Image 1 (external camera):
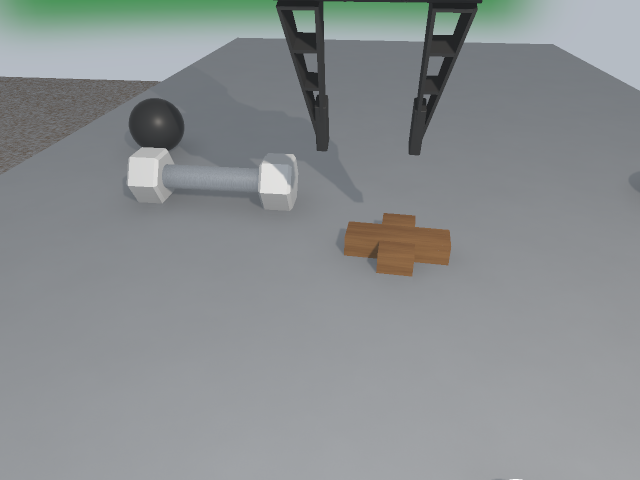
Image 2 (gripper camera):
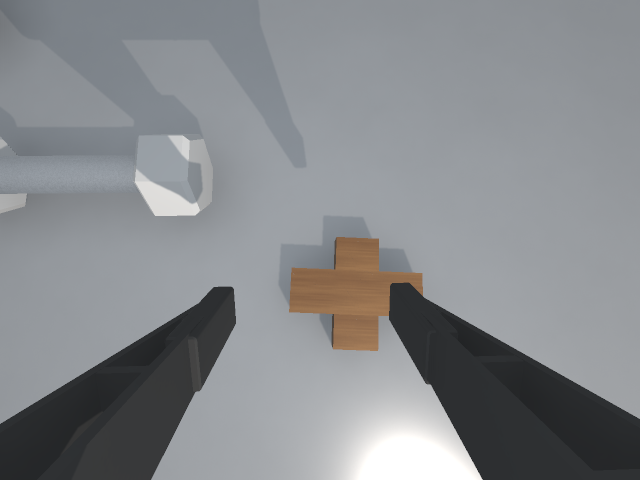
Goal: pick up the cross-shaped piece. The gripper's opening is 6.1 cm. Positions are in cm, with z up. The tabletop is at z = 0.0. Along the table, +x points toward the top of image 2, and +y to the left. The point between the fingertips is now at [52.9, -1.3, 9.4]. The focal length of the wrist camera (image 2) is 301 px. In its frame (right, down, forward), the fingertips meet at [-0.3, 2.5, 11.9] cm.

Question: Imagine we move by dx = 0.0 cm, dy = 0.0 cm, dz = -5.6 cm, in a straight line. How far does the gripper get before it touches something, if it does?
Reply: All the way
